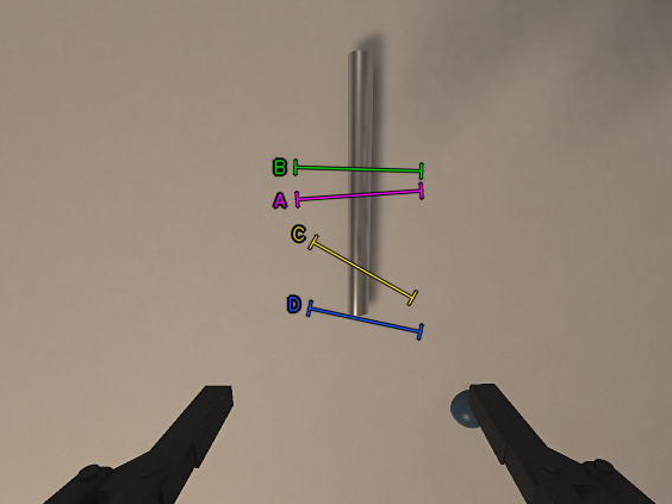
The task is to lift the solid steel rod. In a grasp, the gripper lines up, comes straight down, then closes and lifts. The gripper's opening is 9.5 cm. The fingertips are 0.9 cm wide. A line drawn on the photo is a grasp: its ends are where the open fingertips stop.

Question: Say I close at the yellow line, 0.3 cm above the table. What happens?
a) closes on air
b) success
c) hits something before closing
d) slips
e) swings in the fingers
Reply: e
